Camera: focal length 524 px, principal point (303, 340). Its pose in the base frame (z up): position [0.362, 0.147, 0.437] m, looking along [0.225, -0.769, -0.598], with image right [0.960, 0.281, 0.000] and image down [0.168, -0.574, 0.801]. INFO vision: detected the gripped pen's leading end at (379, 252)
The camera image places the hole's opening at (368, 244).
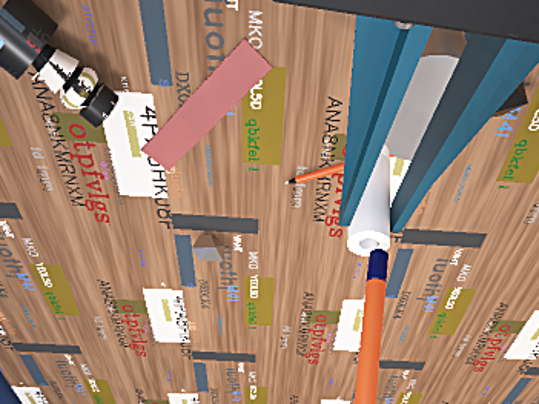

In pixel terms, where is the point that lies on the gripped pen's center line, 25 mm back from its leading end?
(373, 310)
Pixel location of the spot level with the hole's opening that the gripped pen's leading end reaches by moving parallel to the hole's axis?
(379, 245)
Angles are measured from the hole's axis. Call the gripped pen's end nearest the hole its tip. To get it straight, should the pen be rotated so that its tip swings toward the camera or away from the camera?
Away from the camera
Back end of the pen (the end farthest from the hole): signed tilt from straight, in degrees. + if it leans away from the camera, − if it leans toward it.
2°
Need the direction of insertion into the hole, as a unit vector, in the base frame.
[0.00, 0.22, -0.98]
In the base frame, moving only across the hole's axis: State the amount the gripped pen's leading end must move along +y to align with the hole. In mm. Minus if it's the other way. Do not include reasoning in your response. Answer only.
-0.8
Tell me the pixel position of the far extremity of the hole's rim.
(368, 249)
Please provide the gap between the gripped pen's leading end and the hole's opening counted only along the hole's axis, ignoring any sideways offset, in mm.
3.5 mm
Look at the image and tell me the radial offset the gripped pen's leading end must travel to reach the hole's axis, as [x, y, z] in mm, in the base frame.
[-4.0, -0.8, -0.2]
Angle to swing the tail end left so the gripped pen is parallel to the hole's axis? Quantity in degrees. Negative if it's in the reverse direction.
-4
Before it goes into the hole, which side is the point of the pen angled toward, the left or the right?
It's angled toward the right.
